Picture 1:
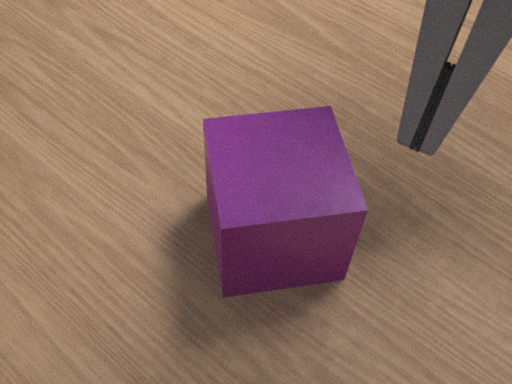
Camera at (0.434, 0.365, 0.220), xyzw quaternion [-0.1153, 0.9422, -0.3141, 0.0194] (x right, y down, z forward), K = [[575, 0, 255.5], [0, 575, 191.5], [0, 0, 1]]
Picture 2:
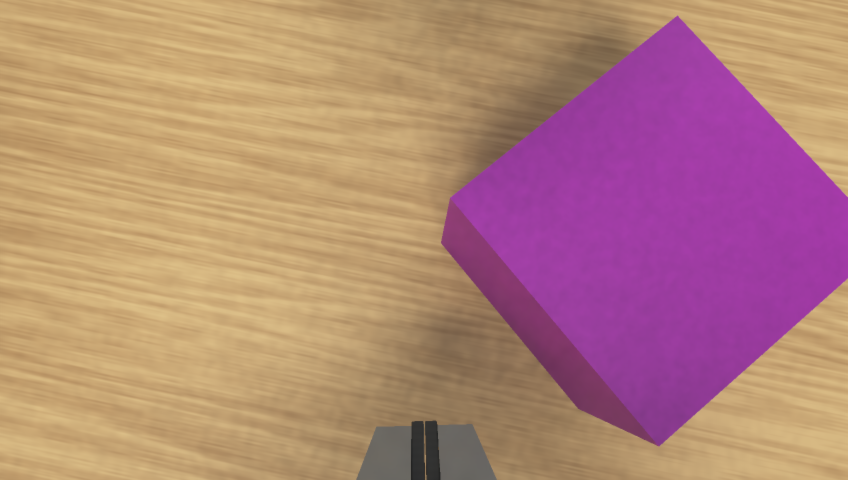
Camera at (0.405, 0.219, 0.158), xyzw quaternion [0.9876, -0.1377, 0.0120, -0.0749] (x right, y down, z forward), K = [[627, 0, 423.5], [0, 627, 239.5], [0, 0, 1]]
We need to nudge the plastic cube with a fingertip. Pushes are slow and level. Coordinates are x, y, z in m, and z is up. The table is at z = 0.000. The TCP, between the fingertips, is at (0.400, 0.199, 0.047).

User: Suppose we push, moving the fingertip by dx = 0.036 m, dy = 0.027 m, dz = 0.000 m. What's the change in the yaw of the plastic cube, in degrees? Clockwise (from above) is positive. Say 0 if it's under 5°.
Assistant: 14
